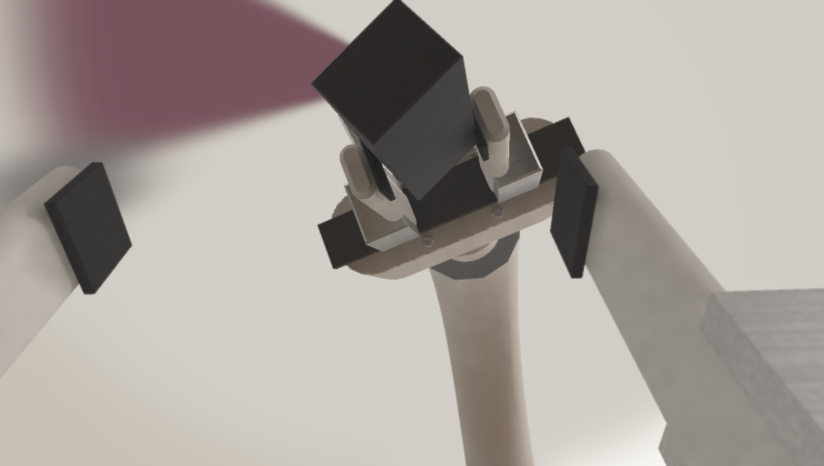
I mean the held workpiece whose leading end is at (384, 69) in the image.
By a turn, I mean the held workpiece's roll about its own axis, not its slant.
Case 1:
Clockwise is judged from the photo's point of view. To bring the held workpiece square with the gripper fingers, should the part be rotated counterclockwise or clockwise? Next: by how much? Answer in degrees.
22° clockwise

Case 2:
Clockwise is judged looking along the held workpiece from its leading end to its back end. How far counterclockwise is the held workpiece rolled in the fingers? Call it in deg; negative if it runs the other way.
+22

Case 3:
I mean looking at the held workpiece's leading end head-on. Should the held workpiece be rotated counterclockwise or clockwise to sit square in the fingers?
Clockwise

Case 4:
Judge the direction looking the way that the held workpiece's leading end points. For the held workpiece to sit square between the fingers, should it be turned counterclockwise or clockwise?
Counterclockwise
